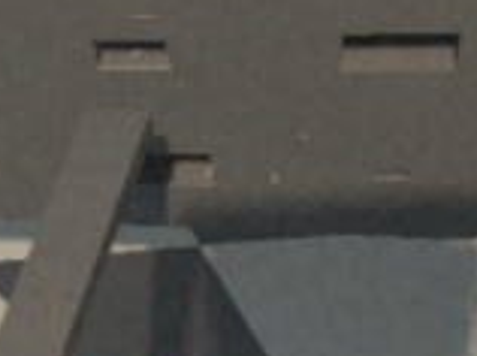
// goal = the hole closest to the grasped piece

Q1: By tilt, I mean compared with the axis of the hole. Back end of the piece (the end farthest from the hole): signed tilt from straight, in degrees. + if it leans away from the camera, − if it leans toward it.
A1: 3°
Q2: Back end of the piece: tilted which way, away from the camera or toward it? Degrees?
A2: Away from the camera, 3°
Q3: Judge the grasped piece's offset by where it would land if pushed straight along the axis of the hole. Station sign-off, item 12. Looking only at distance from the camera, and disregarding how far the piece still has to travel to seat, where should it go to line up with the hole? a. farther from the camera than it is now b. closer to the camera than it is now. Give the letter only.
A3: b
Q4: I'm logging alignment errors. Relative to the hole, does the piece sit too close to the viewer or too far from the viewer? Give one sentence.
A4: It sits too far from the viewer.
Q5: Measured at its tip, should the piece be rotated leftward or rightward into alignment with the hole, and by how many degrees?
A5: Leftward, 7°
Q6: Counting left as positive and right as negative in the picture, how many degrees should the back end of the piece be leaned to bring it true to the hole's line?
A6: -7°
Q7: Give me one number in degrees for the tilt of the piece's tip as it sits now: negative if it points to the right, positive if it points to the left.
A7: -7°
